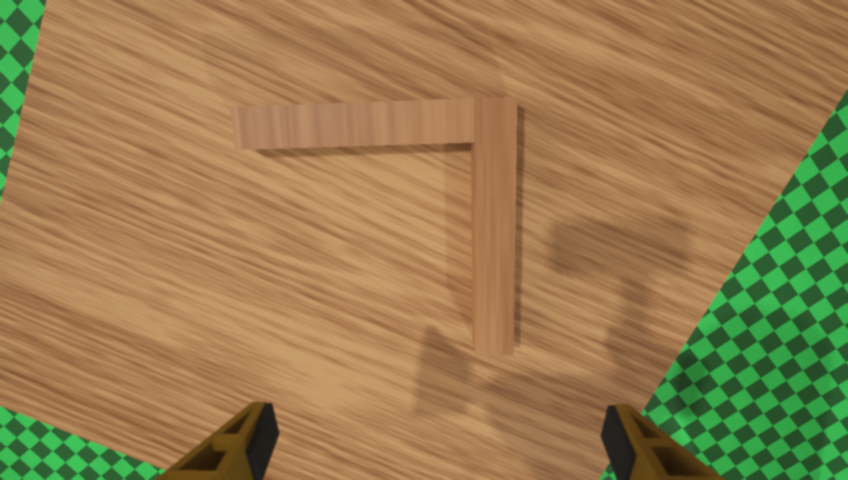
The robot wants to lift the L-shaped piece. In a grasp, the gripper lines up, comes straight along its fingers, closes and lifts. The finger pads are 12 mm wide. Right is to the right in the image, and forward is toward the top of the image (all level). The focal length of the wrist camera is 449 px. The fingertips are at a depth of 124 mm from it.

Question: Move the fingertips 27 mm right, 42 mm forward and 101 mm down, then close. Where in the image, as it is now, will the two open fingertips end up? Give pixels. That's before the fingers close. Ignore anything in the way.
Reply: (399, 210) and (591, 209)

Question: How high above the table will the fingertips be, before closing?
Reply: 28 mm

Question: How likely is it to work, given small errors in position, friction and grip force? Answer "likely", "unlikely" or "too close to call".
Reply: unlikely

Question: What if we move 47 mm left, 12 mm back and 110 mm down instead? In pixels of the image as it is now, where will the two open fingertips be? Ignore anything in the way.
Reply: (262, 309) and (433, 309)

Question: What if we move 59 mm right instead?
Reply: (487, 421) and (823, 423)

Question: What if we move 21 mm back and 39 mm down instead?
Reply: (316, 404) and (560, 406)

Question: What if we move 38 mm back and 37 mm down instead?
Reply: (318, 446) and (558, 449)
